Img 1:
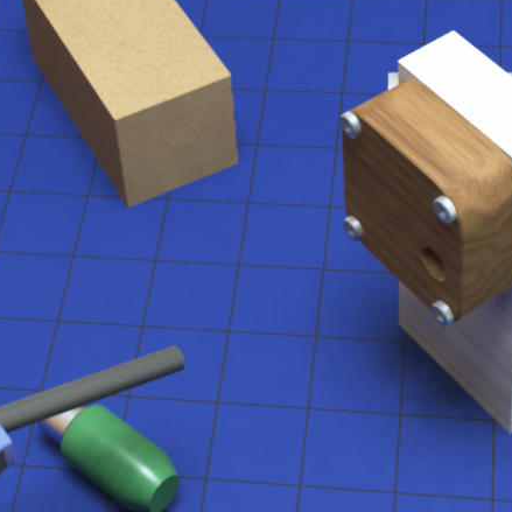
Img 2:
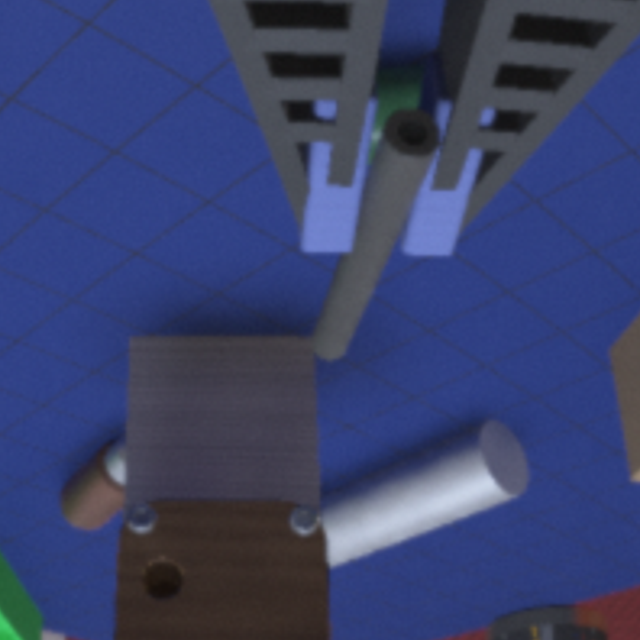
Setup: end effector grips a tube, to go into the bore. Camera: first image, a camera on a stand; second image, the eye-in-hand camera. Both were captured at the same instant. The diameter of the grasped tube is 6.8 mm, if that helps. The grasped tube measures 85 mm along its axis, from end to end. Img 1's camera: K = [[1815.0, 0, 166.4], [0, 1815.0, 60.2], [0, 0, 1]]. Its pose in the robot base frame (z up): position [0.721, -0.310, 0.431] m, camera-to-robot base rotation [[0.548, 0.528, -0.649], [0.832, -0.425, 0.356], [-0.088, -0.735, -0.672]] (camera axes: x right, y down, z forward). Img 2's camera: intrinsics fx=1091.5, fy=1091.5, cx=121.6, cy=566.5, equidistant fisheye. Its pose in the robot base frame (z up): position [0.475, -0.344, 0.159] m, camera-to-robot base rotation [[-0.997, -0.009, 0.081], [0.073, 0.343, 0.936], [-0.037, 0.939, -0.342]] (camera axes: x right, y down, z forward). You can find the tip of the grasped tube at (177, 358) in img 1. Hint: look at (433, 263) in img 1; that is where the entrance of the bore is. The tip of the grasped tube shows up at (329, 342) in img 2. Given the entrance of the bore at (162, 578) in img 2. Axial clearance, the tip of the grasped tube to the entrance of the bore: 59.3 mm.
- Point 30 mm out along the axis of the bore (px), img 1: (339, 319)
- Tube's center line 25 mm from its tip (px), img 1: (96, 386)
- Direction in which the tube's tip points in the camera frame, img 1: [0.83, -0.21, 0.51]
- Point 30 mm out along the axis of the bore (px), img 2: (156, 528)
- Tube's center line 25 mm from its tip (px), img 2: (346, 299)
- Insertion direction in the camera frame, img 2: [0.07, 0.34, 0.94]
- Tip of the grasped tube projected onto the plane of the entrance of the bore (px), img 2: (304, 476)
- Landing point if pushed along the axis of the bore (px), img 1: (355, 254)
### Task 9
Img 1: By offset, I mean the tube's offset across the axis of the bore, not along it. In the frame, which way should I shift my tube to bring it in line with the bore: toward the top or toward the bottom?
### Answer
bottom
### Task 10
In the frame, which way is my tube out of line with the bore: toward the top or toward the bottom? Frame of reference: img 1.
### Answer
top
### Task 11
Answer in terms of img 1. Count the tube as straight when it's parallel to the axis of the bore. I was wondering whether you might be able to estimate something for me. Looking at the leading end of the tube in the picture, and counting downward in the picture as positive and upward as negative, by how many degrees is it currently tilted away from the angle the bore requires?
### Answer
+9.1°
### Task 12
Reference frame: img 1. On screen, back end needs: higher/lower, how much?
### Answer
Lower, 9.1°
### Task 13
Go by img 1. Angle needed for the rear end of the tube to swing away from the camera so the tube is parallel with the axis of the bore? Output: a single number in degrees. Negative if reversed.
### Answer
12.3
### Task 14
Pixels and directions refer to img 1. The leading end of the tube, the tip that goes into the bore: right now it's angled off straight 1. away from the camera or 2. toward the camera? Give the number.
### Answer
1
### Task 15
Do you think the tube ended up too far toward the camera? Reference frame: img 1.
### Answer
No
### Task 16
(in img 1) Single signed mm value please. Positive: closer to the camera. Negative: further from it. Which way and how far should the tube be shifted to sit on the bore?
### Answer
39.8
